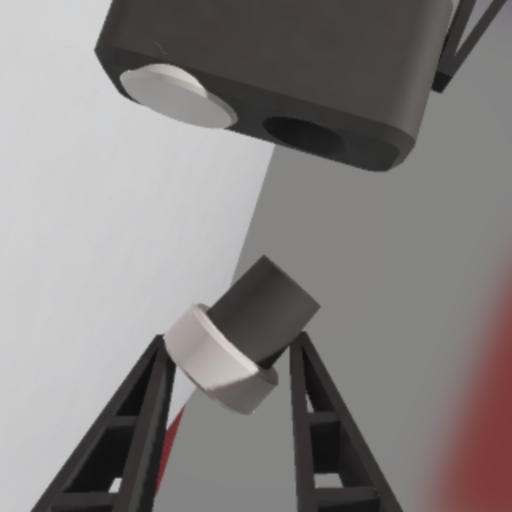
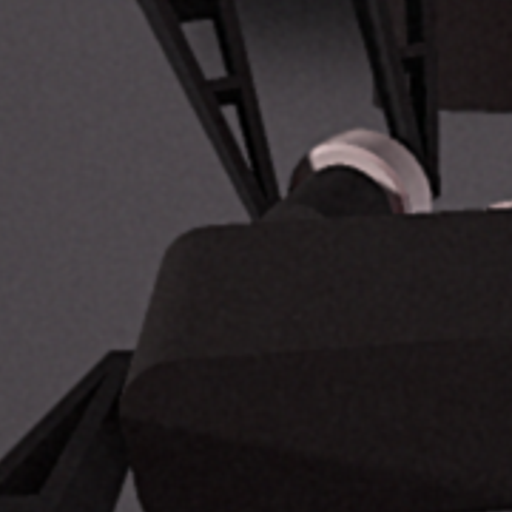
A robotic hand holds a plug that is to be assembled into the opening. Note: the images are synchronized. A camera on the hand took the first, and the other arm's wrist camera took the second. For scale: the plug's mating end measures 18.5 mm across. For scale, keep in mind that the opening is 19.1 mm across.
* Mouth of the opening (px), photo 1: x=305, y=136
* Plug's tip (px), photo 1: x=292, y=280
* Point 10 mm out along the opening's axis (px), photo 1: x=292, y=181
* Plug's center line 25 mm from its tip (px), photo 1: x=215, y=364
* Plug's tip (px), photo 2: x=299, y=249
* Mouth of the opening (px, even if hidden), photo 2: x=325, y=290
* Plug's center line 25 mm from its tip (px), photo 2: x=364, y=197
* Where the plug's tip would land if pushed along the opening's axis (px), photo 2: x=290, y=351
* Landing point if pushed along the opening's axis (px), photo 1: x=328, y=158

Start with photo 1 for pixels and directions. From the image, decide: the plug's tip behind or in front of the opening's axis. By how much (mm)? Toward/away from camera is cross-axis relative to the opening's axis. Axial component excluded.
Behind, 10 mm

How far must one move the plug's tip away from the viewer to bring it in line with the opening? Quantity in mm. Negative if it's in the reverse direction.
-10

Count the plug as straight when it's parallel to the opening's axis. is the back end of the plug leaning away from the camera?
yes

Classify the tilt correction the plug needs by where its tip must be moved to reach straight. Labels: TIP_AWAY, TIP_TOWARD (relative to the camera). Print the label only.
TIP_AWAY

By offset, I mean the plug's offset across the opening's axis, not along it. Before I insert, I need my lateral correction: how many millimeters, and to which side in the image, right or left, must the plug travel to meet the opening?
6 mm, left

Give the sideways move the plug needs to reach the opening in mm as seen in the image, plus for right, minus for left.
-6 mm

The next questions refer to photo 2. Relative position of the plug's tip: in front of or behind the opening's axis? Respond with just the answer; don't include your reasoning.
Behind

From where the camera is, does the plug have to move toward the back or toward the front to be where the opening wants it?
front

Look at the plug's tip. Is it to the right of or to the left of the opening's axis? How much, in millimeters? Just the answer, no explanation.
Left, 4 mm

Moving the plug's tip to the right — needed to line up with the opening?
Yes
